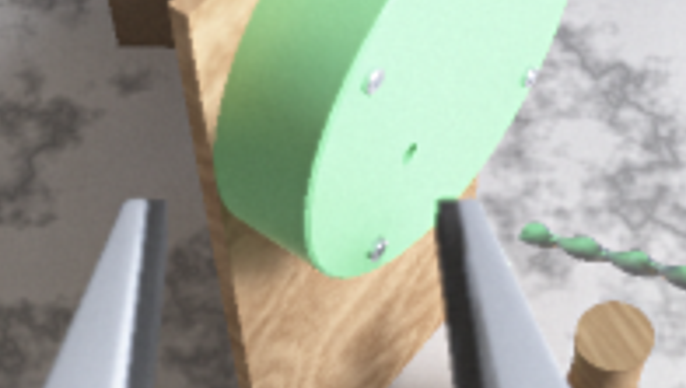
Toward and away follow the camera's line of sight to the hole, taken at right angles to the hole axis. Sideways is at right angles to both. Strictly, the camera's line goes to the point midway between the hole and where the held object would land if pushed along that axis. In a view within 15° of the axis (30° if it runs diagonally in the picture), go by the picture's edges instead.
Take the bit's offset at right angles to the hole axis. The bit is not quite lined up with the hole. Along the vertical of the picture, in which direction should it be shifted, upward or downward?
Upward
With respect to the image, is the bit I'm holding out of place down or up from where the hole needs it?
down
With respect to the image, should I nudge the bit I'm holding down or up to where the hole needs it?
up
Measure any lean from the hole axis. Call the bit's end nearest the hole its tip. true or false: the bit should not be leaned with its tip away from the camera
true
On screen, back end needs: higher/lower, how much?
Lower, 11°
